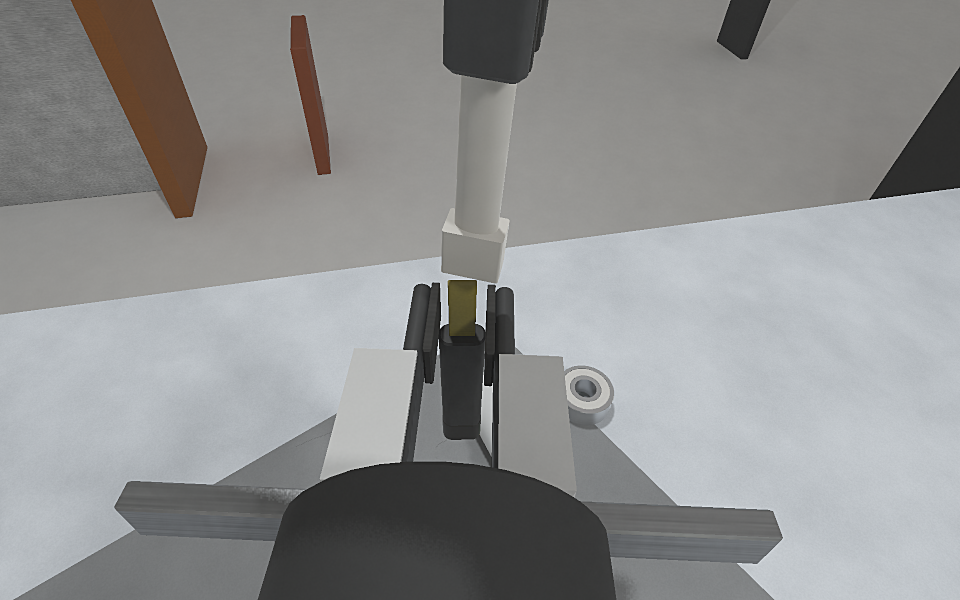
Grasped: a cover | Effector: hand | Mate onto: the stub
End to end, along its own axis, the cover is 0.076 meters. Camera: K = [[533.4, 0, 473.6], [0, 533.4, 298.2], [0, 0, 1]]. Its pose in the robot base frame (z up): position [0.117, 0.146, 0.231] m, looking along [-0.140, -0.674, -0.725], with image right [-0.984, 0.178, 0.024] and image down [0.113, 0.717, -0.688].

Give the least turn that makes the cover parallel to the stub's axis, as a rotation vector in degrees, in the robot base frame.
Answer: [-1, 3, 0]
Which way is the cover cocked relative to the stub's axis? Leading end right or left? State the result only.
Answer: Left
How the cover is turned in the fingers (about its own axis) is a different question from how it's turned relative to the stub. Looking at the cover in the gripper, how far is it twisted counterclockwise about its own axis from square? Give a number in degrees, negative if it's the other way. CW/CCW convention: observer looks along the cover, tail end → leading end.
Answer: 1
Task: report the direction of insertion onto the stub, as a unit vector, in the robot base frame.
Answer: [-0.02, -0.06, -1.00]
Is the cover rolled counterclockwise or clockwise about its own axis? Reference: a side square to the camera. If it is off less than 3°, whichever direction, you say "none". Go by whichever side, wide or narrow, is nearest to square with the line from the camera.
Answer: Clockwise
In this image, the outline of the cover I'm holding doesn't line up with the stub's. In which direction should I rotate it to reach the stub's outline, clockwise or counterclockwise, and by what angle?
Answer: Counterclockwise, 14°.
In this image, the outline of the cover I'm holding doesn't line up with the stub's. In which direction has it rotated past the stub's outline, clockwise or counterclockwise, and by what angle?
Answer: Clockwise, 14°.
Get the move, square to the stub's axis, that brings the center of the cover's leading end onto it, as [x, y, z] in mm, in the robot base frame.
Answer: [2.4, -0.3, 0.0]
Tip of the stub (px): x=462, y=282
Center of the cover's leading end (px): x=472, y=266
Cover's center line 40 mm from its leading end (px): x=485, y=113
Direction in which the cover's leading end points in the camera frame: [-0.06, 0.65, 0.76]
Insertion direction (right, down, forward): [-0.02, 0.64, 0.77]
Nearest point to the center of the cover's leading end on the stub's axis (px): x=462, y=267
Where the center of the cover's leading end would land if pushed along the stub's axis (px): x=472, y=282
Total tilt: 3°
